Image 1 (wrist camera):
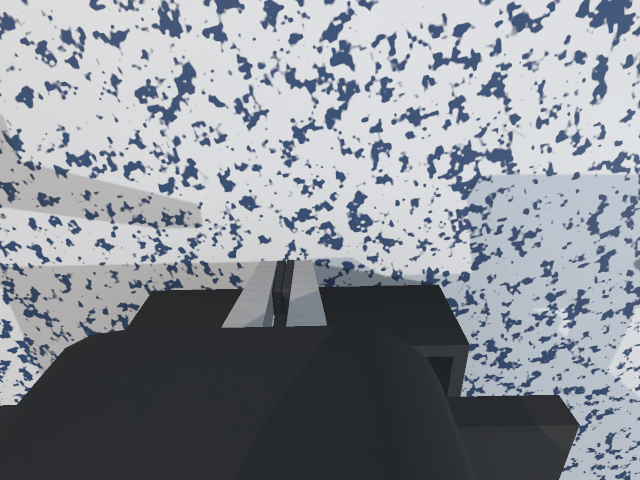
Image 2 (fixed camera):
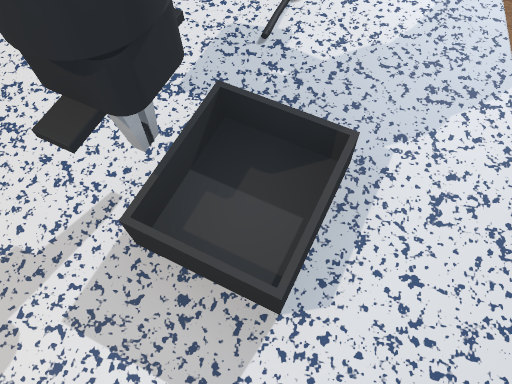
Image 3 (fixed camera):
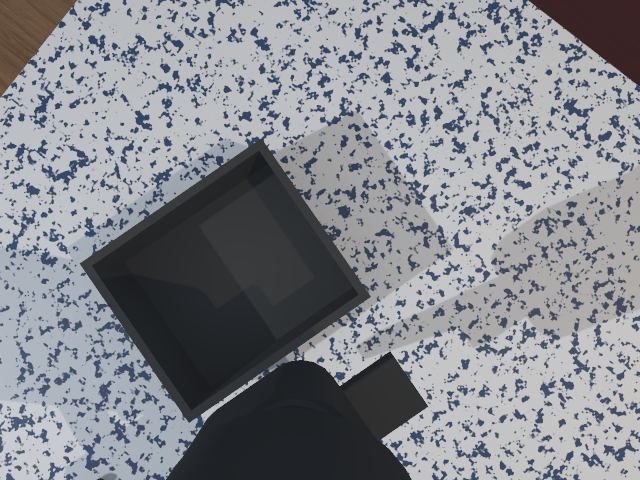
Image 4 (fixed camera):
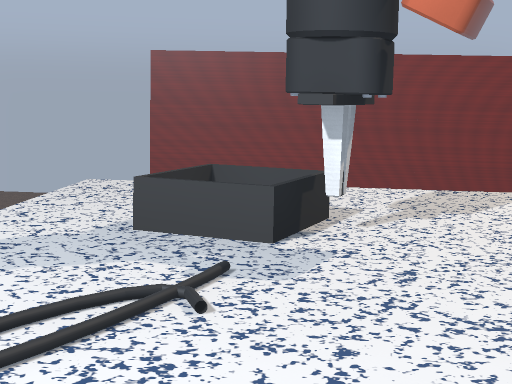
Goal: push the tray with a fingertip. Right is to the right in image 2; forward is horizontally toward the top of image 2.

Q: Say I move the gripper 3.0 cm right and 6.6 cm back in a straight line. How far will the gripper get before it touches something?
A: About 1.9 cm
